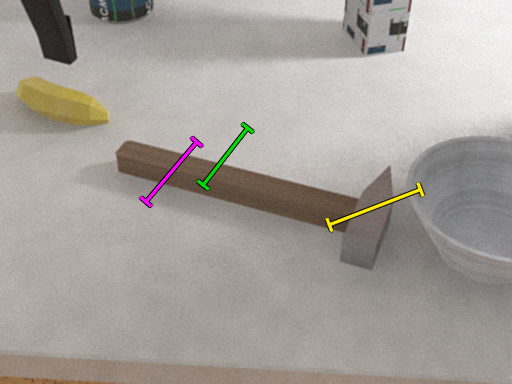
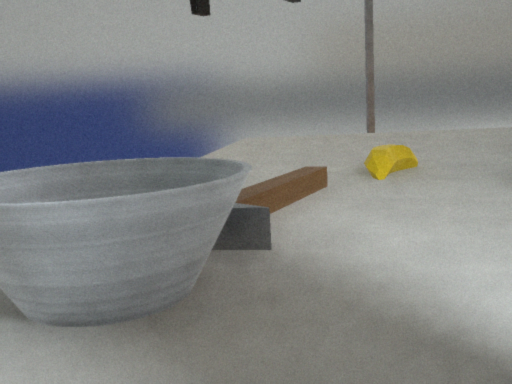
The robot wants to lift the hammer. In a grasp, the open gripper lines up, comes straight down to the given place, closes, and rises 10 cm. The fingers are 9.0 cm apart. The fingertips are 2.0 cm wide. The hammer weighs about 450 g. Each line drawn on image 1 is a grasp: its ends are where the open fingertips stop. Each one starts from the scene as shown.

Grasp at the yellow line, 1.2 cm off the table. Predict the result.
A finger hits the bowl on the way in.

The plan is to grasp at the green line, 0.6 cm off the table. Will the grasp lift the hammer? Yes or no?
No
